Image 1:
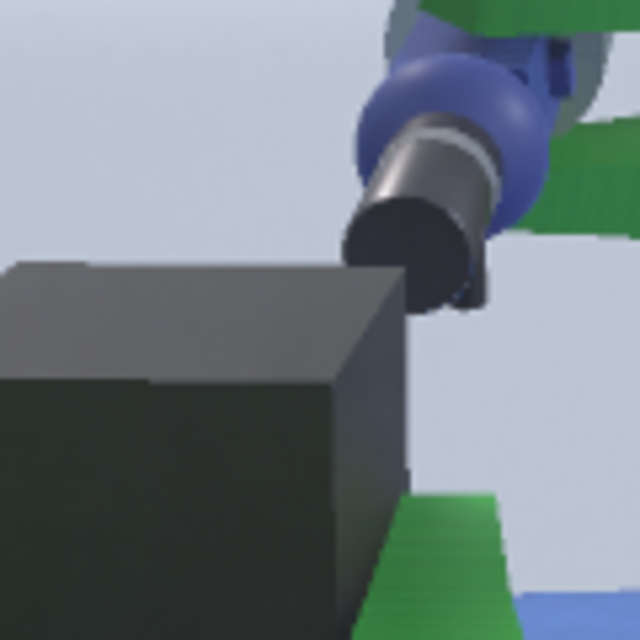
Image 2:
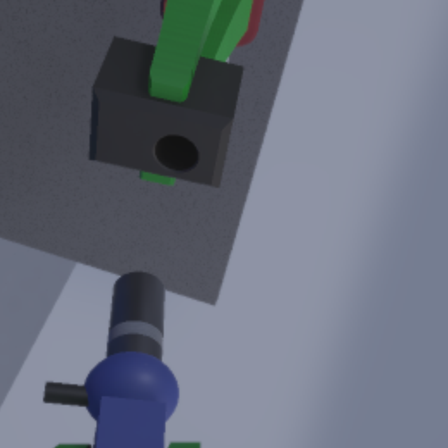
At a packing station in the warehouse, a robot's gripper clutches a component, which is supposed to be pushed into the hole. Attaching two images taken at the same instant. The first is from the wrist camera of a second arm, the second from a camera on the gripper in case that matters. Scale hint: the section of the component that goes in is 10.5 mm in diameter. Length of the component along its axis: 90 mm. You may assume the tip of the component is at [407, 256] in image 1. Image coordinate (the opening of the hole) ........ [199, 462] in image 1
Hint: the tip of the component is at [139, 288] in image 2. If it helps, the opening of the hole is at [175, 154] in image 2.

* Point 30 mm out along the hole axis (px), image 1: [296, 331]
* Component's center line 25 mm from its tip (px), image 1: [450, 154]
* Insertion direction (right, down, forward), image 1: [-0.05, 0.17, -0.99]
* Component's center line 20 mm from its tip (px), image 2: [133, 366]
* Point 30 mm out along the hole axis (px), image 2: [154, 233]
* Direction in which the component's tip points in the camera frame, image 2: [-0.06, -0.74, 0.67]
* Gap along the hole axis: 5.2 cm
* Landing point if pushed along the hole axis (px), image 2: [180, 139]
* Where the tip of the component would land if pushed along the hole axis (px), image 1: [278, 454]
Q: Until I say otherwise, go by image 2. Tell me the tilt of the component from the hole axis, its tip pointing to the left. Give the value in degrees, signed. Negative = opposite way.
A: 8
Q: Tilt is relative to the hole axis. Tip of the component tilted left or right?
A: Left
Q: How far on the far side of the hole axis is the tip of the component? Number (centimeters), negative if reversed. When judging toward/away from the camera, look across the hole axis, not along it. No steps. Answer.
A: -0.5
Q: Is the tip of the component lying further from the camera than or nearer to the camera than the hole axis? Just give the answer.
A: Nearer
